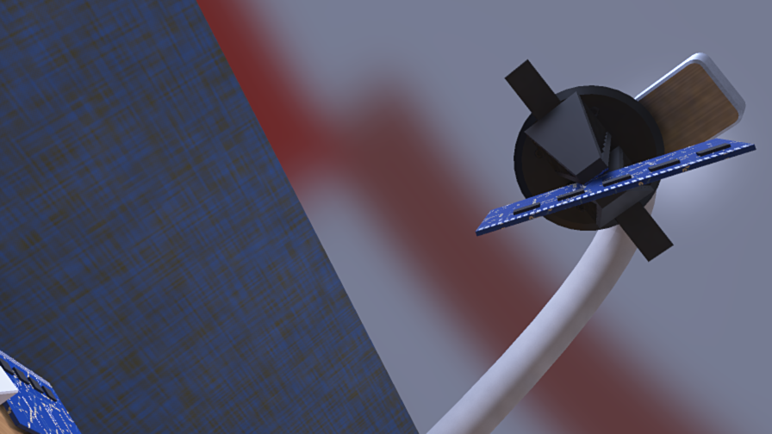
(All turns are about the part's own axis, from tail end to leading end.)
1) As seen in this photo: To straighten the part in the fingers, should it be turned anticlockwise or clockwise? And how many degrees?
anticlockwise, 19°

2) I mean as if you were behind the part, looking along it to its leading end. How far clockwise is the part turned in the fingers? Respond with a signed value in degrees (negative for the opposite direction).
-19

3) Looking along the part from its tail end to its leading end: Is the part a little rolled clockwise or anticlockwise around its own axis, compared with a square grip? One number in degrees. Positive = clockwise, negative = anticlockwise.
-19
